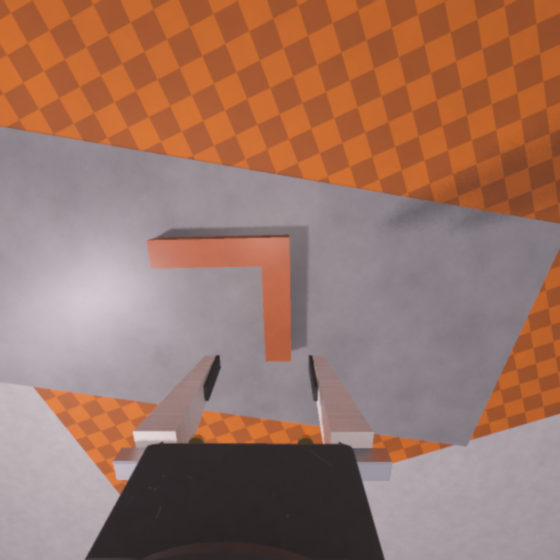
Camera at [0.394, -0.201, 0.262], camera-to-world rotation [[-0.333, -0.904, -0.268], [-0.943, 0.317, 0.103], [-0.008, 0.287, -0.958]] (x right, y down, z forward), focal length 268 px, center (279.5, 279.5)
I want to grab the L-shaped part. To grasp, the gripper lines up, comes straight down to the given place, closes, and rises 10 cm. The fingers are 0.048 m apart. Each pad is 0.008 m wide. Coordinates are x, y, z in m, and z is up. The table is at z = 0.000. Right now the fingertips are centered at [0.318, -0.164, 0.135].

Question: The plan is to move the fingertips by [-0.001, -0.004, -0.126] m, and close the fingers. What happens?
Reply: It's held firmly, and lifts cleanly.
